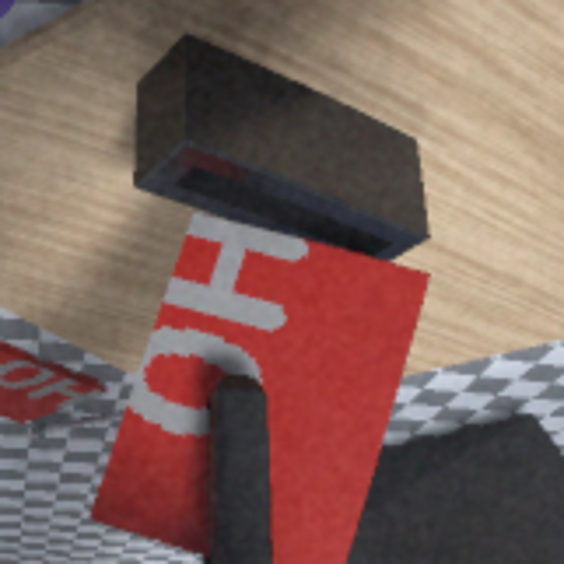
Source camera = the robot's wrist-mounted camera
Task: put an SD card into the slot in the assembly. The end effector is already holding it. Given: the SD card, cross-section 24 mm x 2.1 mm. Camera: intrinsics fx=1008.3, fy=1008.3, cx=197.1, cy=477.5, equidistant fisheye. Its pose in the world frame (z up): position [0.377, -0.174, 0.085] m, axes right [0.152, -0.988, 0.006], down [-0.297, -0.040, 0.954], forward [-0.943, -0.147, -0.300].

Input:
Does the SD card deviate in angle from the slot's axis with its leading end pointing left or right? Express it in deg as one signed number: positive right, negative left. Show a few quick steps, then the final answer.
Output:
Leading end at [311, 244]
10 mm back along its center line: [281, 337]
If it were straight, that would be at [317, 336]
The difference has a component of 35.6 px left
At about 10.58 px/mm, that's 35.6 / 10.58 = 3.4 mm
Its rear end leans asin(3.4 / 10) = 20° that way, so its leading end points right
Final answer: 20
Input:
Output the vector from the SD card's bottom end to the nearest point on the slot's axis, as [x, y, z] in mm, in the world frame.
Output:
[-3.2, 1.2, 0.0]
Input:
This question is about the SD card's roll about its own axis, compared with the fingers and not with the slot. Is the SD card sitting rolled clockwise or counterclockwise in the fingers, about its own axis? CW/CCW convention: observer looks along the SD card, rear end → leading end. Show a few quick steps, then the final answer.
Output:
Across its leading end, its midline runs from [196, 215] to [430, 276]
Square in the fingers, that would run from [194, 207] to [427, 283]
So it's rolled about 10° counterclockwise
Final answer: Counterclockwise
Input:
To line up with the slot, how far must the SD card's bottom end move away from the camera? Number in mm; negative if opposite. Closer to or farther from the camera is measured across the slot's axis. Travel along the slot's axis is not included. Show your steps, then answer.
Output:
Leading end at [311, 244], slot at [289, 214]
Gap along the axis ≈ 5.3 mm
Pushed straight in, it lands at [308, 199]
Its miss has a component of 14.3 px towards the camera
Scale that way ≈ 5.28 px/mm
Offset = 14.3 / 5.28 = 2.7 mm
Final answer: 2.7
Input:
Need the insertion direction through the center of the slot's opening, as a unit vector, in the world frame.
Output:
[0.00, 0.00, -1.00]
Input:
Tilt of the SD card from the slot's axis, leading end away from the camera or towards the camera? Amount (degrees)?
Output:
Towards, 9°
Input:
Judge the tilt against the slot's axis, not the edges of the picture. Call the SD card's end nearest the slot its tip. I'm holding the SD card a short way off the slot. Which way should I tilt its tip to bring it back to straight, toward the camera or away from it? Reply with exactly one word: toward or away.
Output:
away
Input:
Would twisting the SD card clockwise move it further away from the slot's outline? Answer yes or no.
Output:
No
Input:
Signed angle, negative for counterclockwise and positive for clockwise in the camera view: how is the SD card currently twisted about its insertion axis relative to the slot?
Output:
-41°
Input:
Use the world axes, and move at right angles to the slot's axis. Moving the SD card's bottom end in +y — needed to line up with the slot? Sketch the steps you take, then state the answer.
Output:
Move right ≈ -2.0 mm, along [0.27, -0.96, 0.00]
Move away from the camera ≈ 2.7 mm, along [-0.96, -0.27, 0.00]
y: -2.0 × -0.96 + 2.7 × -0.27 = 1.2 mm
Final answer: Yes
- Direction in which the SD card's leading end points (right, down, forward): [0.31, -0.95, 0.10]
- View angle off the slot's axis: 58°
